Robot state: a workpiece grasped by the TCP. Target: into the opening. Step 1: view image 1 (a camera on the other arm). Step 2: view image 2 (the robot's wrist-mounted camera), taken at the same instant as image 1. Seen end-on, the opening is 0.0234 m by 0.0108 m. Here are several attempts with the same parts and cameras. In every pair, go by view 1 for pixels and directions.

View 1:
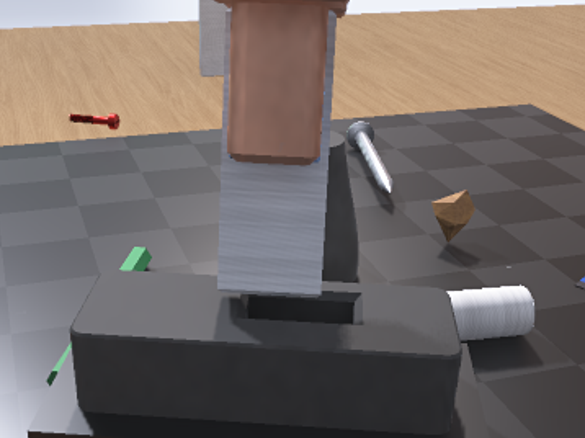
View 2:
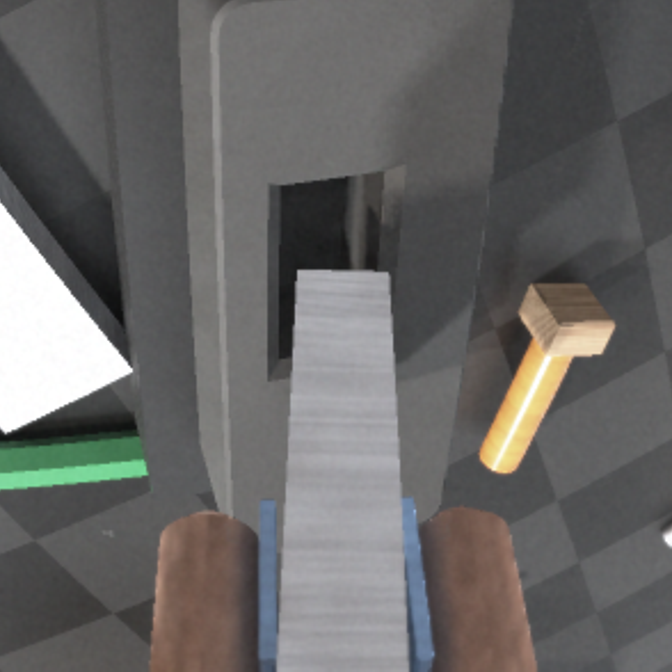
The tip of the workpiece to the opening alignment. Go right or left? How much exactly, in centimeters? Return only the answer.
0.66 cm right
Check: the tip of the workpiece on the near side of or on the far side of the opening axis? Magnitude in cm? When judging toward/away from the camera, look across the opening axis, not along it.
0.03 cm to the far side
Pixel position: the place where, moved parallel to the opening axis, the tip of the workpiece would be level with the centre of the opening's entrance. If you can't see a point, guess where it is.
(269, 303)
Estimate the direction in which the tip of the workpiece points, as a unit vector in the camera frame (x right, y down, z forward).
[-0.04, 0.98, 0.22]
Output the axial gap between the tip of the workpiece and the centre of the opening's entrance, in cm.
0.28

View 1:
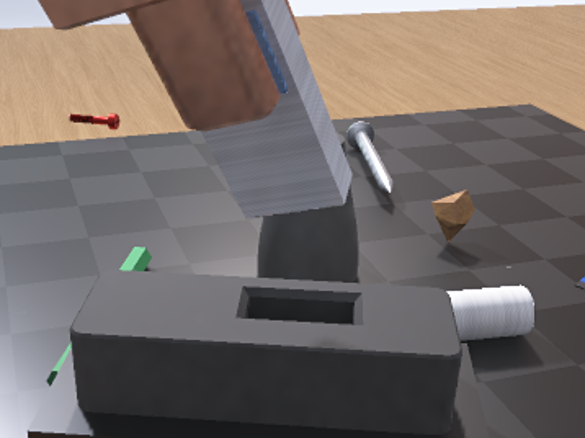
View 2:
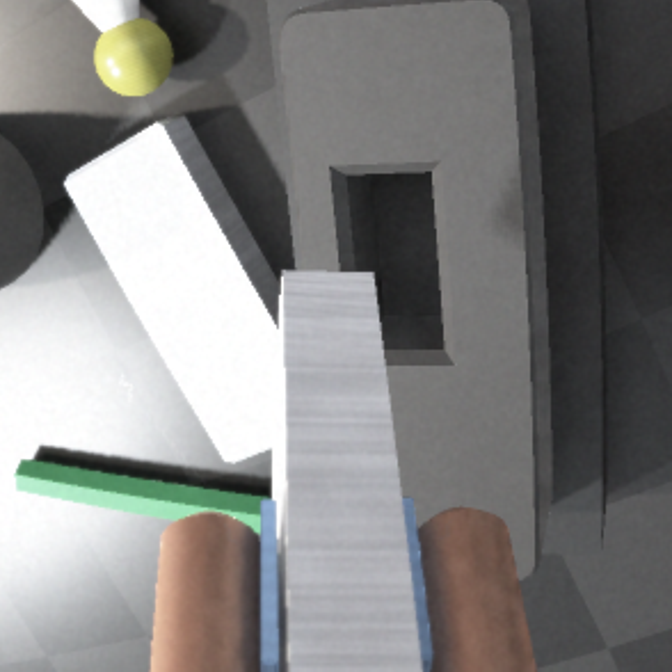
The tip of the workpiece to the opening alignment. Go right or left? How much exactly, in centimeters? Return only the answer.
0.11 cm right
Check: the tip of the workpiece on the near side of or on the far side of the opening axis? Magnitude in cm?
0.30 cm to the far side
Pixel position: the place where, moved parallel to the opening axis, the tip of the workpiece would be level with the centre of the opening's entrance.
(295, 298)
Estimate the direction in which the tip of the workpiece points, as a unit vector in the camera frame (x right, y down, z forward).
[0.36, 0.67, 0.65]
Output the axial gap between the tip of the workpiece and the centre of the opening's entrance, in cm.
2.30

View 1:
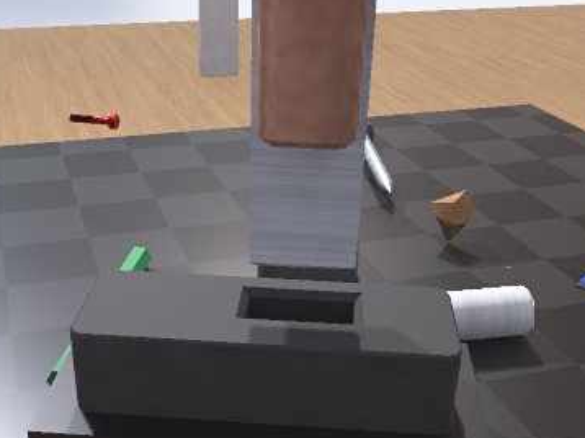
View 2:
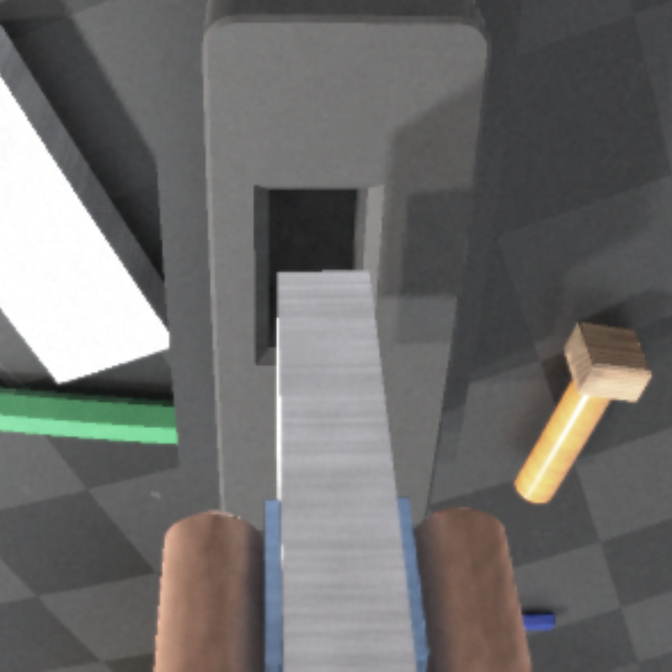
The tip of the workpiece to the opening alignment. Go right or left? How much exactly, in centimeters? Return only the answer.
0.00 cm
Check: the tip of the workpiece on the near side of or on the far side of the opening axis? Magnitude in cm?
0.00 cm
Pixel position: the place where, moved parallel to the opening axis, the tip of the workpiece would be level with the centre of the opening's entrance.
(300, 305)
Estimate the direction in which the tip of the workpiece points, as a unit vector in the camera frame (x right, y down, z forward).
[-0.02, 0.87, 0.49]
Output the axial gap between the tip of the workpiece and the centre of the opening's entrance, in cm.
1.09

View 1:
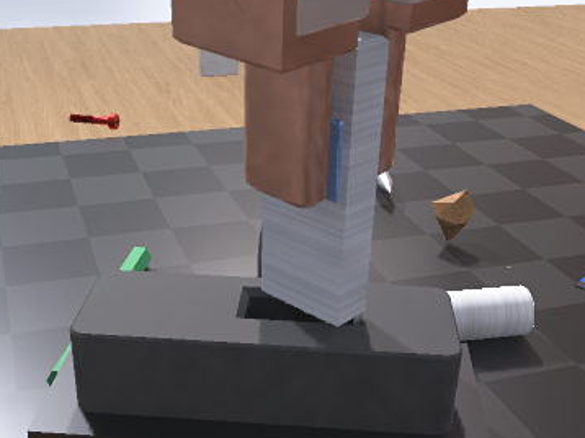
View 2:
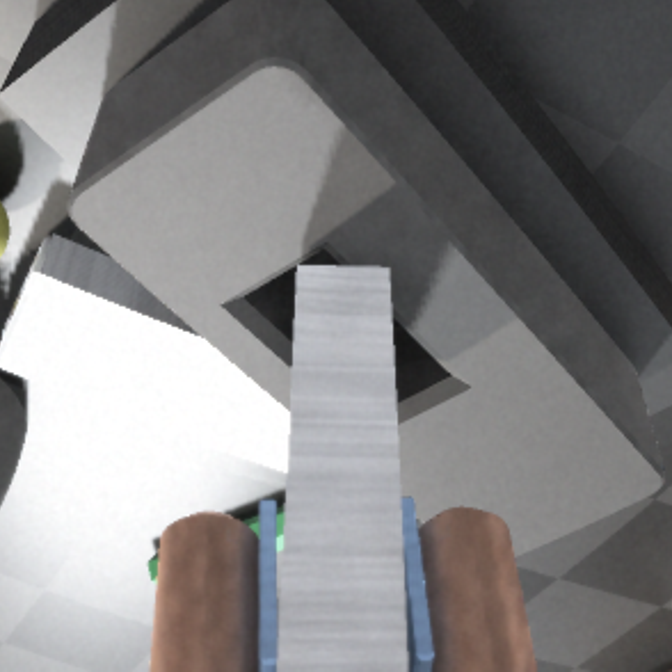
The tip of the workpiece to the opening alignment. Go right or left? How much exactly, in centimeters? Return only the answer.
0.24 cm left
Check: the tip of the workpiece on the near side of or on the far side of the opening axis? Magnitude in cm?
0.02 cm to the near side
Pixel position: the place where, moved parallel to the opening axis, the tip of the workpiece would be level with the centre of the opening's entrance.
(311, 306)
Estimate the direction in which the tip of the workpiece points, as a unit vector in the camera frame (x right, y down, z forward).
[-0.02, 0.87, 0.48]
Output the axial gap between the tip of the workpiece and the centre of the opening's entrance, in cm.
0.04

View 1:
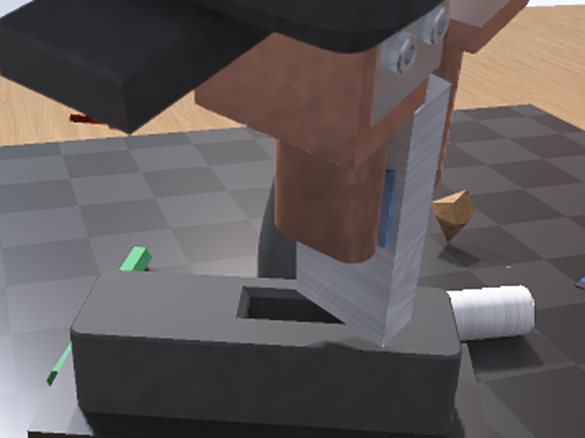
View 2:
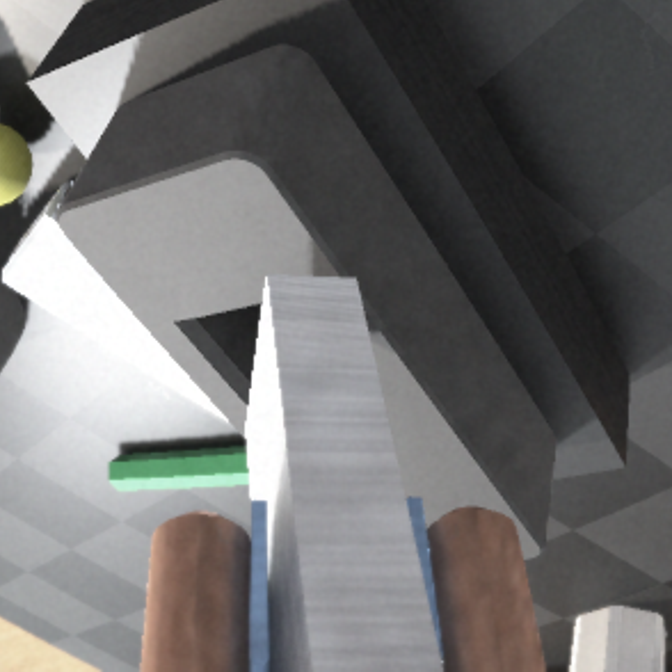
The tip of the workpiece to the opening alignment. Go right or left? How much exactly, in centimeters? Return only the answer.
1.07 cm left
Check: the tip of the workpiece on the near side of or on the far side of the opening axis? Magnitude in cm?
1.05 cm to the near side
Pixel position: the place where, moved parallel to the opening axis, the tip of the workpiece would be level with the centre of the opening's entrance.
(350, 333)
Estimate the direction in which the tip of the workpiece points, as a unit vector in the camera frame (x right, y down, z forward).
[0.03, 0.64, 0.77]
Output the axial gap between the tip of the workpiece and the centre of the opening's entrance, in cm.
0.60

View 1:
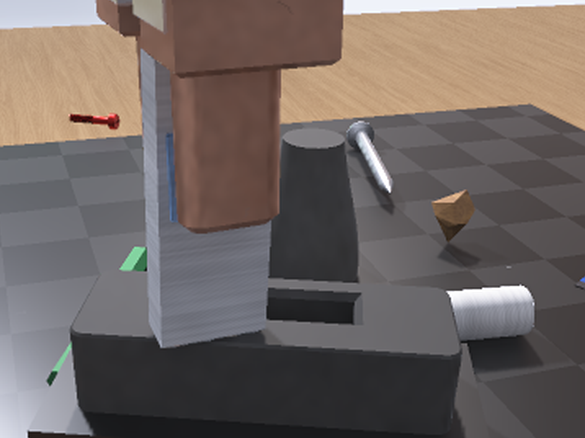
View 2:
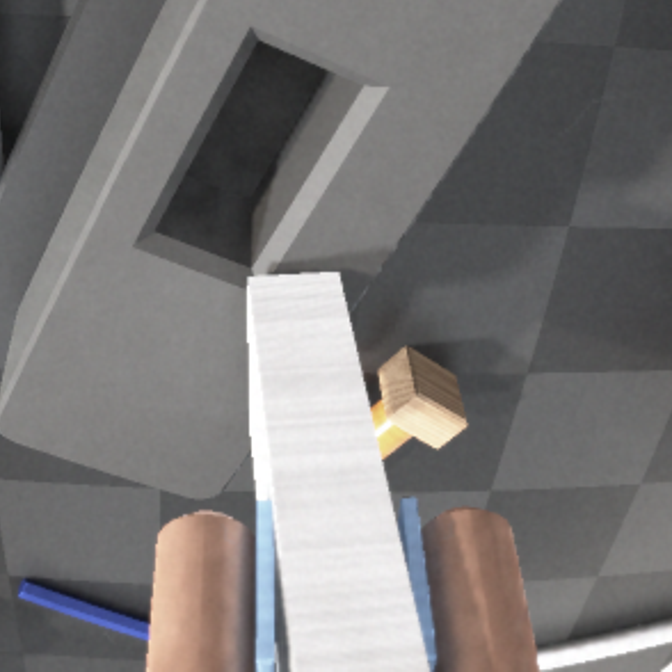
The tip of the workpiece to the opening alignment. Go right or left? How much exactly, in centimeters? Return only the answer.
1.93 cm right
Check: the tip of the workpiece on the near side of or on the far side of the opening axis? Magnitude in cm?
1.16 cm to the near side
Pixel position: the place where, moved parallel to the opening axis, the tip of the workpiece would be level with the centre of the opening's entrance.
(207, 332)
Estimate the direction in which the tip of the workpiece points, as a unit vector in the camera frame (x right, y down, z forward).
[-0.05, 0.85, 0.53]
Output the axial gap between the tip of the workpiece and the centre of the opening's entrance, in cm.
0.04
